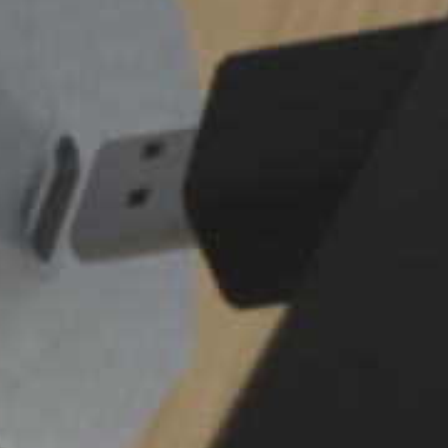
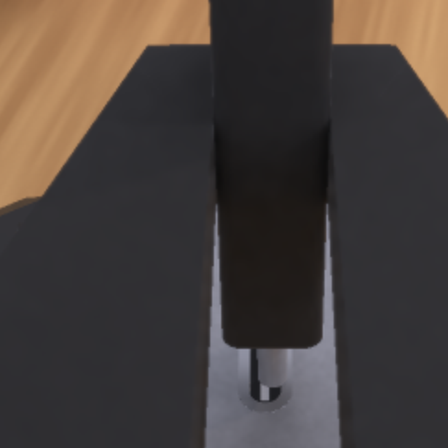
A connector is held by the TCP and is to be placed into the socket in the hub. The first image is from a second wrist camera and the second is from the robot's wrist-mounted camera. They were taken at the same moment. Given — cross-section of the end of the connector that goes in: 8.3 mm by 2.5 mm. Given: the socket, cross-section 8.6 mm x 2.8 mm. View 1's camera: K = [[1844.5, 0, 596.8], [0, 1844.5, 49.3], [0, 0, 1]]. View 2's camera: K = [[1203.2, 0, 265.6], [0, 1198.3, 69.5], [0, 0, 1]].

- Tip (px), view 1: [91, 201]
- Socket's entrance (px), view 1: [54, 196]
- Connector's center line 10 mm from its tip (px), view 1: [281, 171]
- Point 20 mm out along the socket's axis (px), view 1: [438, 135]
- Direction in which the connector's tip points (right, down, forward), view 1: [-0.98, 0.16, 0.12]
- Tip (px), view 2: [272, 351]
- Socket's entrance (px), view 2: [265, 364]
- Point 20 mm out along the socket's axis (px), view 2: [263, 197]
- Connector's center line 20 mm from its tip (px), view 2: [271, 181]
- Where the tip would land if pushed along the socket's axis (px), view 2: [272, 364]
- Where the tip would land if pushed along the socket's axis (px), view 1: [59, 207]
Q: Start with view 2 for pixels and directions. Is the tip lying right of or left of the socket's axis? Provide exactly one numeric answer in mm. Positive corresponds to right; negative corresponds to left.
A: 0.6
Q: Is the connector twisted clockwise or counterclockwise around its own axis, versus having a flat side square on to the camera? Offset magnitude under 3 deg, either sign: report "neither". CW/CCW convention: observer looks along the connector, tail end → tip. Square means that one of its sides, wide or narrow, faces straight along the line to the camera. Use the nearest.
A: neither
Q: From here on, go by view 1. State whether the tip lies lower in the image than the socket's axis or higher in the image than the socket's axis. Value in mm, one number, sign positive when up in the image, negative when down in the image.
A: -0.6
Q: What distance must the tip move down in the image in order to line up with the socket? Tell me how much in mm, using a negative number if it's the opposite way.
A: -0.6
